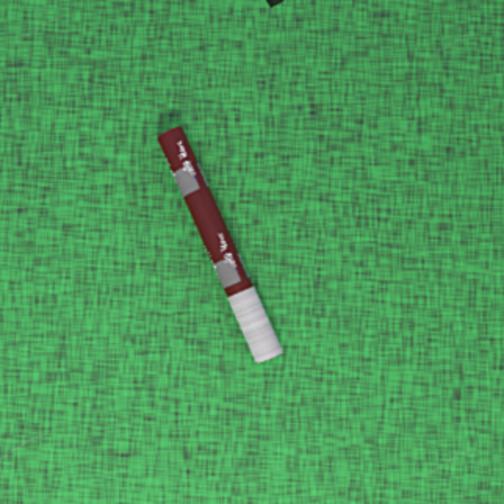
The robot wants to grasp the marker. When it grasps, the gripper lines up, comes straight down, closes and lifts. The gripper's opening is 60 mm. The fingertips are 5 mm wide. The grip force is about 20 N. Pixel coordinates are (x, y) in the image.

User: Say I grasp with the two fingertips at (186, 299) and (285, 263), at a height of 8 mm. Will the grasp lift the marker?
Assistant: Yes
